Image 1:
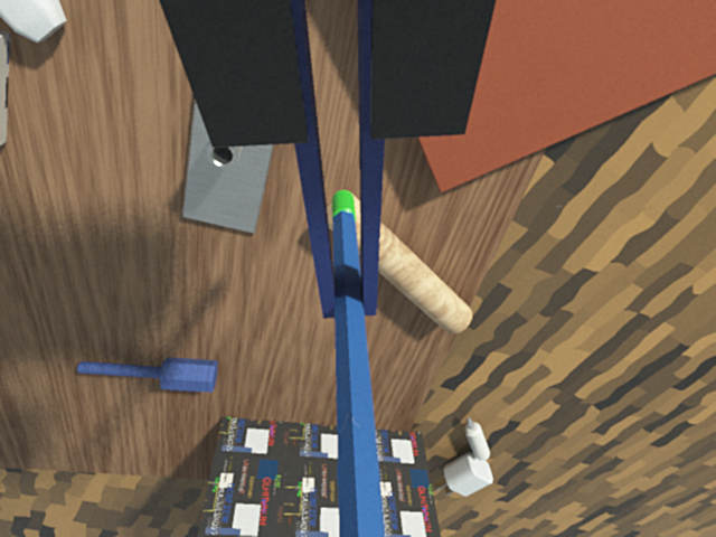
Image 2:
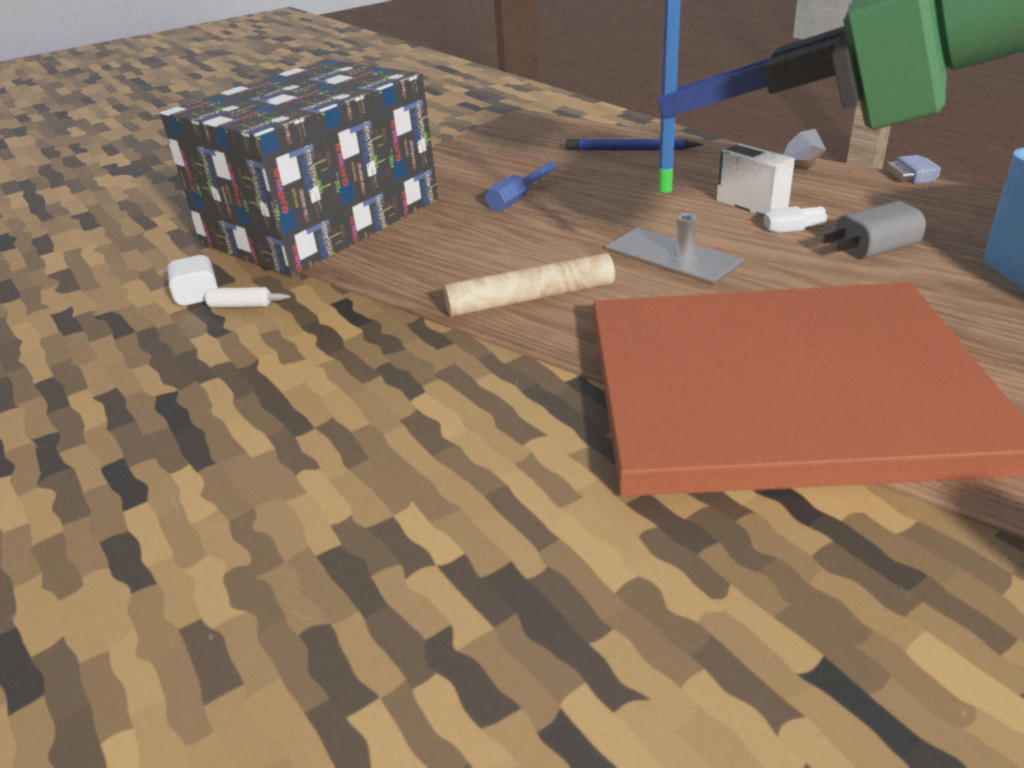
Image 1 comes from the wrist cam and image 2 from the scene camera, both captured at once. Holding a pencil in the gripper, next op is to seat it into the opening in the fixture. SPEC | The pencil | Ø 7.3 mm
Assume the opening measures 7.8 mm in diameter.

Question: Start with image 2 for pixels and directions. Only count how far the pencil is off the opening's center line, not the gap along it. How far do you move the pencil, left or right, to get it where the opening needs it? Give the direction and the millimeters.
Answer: 13.2 mm right
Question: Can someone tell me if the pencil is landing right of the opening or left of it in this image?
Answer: It's landing left of it.
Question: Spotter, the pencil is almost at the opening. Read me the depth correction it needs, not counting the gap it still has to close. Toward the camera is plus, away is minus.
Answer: -42.7 mm
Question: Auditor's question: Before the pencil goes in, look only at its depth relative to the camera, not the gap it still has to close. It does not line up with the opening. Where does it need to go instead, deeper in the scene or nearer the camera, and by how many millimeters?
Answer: Deeper in the scene, 42.7 mm
